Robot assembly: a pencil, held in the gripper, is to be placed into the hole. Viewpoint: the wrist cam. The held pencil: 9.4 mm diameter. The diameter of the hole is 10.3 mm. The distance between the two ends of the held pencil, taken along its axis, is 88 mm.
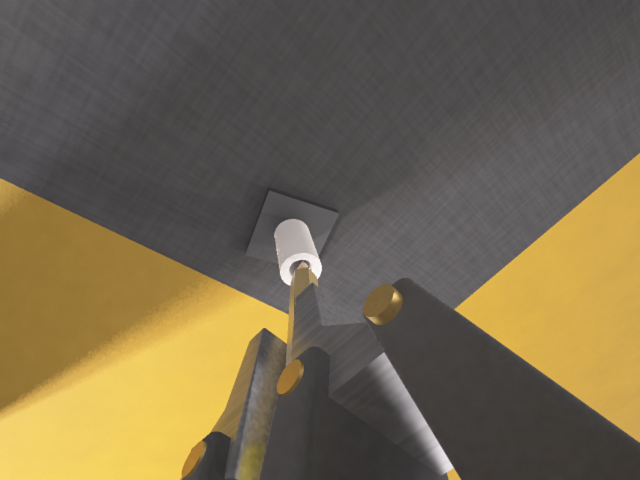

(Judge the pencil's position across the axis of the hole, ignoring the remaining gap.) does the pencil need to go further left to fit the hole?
yes

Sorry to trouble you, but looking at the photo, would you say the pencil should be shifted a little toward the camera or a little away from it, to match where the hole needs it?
away

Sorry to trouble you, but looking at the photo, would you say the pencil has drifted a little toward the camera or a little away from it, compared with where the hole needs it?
toward

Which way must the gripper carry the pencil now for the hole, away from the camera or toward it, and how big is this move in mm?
Away from the camera, 5 mm.

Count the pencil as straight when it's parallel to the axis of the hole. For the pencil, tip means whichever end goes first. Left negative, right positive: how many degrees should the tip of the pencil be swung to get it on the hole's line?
-4.1°

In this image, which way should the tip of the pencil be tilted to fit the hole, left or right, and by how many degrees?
Left, 4.1 degrees

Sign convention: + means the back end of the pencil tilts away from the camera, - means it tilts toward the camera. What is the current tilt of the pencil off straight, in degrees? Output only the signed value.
-17.8
